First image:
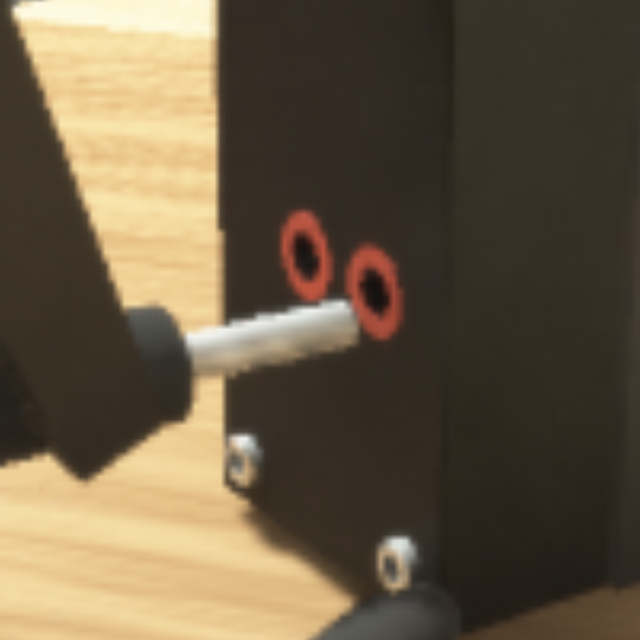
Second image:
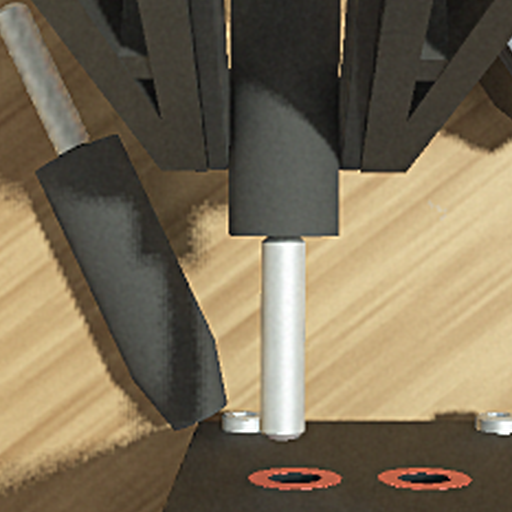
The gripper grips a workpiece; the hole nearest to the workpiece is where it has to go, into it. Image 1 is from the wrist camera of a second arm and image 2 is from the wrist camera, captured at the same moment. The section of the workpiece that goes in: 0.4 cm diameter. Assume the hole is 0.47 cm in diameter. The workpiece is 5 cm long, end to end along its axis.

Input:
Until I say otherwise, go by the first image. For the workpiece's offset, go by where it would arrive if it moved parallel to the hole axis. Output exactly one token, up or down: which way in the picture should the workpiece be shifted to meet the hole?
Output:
up
